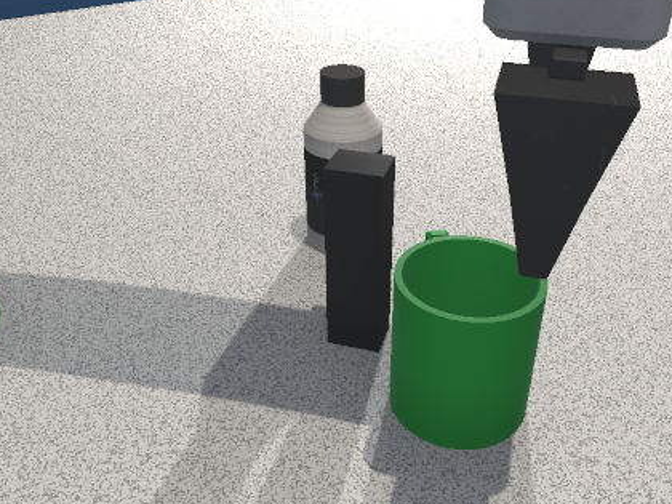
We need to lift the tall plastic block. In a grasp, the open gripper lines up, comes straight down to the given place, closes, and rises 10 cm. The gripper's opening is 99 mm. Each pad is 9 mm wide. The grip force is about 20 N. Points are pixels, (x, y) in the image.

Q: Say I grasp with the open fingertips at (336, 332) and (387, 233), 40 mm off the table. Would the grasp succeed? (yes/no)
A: yes
